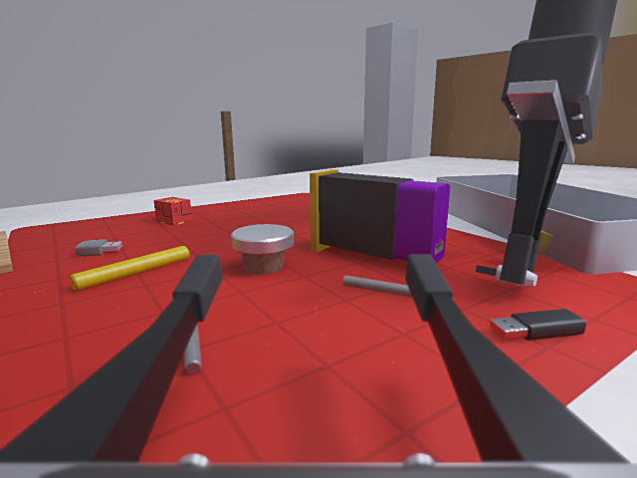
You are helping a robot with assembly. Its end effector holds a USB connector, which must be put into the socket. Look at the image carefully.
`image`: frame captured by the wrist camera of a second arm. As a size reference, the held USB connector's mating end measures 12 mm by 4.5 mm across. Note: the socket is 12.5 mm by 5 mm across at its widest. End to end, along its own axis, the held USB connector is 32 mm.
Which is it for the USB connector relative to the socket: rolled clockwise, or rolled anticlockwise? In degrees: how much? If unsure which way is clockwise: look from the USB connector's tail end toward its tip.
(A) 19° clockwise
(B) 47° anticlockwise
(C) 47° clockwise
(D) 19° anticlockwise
A
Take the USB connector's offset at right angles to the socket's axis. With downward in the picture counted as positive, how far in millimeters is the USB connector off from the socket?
+8.5 mm
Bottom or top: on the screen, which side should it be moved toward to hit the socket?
top
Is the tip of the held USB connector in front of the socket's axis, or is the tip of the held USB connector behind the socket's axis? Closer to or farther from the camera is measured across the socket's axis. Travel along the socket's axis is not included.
in front
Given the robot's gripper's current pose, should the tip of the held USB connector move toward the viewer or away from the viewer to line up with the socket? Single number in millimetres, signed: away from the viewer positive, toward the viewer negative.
3.3
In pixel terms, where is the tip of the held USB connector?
(478, 268)
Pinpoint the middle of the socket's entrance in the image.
(439, 247)
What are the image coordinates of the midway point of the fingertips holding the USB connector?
(515, 282)
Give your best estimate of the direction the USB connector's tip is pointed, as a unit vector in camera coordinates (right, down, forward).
[-0.79, -0.17, 0.60]
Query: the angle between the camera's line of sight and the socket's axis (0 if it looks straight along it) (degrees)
70°
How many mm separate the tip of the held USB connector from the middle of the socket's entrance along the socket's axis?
28.5 mm
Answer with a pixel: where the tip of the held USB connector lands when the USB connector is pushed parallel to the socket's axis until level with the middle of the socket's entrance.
(434, 259)
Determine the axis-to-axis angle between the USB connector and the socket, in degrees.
0°
